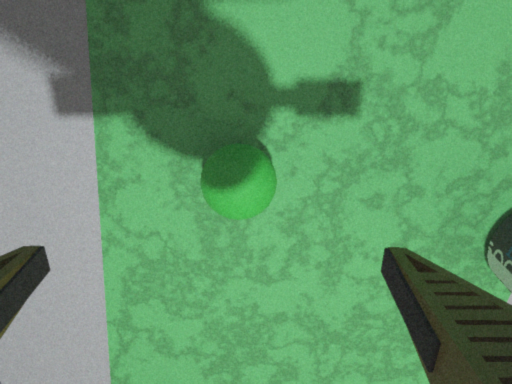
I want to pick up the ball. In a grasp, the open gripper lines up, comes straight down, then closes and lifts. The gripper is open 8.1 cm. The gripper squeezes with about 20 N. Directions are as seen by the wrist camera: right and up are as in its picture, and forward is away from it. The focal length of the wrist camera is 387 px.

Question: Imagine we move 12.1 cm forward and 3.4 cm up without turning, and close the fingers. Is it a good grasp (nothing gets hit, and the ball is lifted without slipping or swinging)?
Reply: Yes.

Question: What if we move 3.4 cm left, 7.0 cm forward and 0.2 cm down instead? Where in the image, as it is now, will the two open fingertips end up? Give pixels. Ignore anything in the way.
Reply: (56, 234) and (247, 235)

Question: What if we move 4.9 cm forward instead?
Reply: (119, 235) and (338, 236)

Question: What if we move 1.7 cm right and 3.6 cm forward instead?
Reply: (157, 239) and (399, 240)
